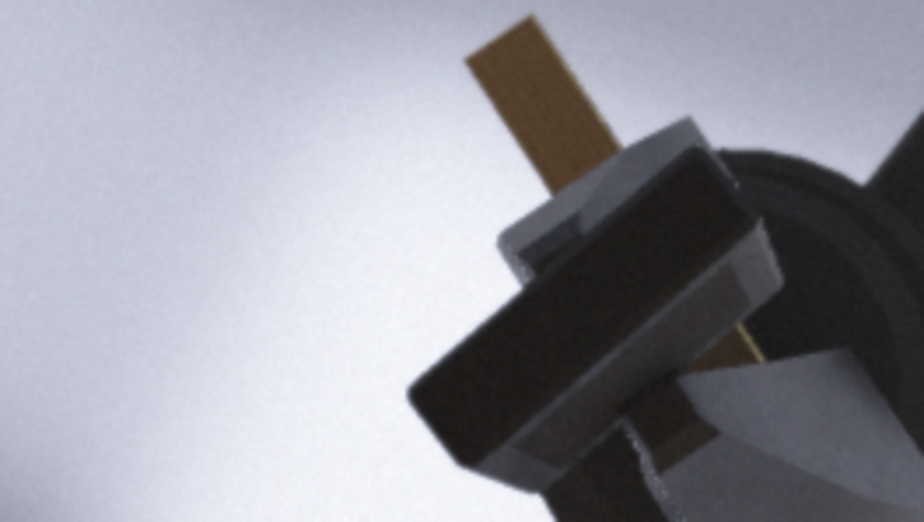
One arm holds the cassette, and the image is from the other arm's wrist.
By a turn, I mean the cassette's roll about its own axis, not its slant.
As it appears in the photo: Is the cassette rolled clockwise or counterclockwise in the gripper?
Counterclockwise
